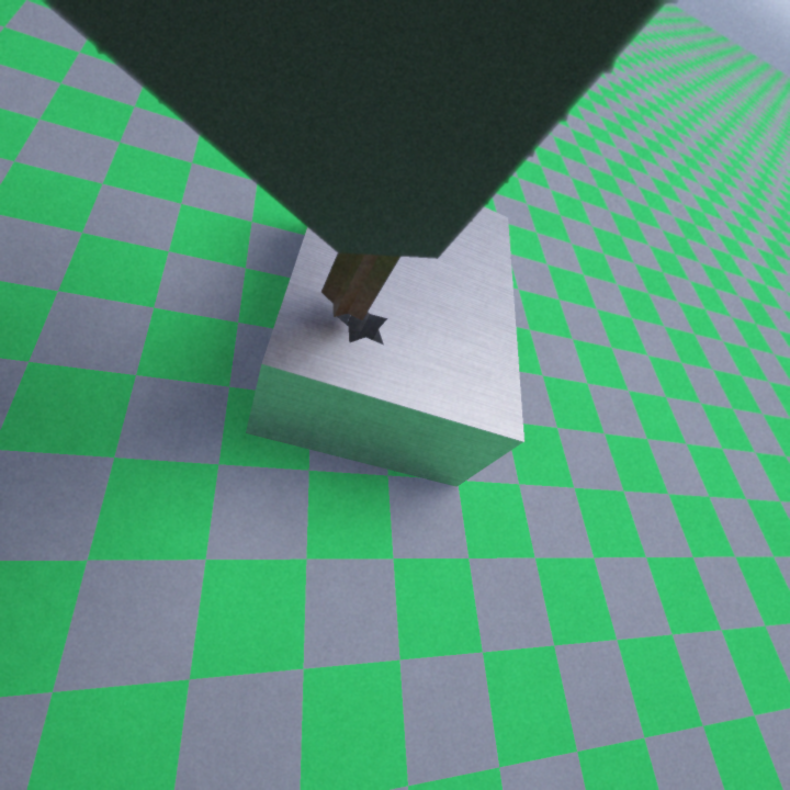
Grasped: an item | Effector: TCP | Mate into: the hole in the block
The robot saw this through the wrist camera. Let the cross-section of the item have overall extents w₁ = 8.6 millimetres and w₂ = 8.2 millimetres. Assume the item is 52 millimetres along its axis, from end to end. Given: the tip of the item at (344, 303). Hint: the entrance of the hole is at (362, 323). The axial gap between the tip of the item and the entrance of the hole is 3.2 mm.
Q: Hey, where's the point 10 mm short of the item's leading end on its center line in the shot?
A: (364, 264)
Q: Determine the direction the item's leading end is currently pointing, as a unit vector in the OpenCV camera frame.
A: [-0.40, 0.44, 0.80]
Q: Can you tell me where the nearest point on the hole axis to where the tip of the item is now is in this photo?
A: (368, 312)
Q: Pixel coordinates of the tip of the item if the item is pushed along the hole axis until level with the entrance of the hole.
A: (340, 314)
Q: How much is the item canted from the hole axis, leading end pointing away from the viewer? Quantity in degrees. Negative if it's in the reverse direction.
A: 2.0
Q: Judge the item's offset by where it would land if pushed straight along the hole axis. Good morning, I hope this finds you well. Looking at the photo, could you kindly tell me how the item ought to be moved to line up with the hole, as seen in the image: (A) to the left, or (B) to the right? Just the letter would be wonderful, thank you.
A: B
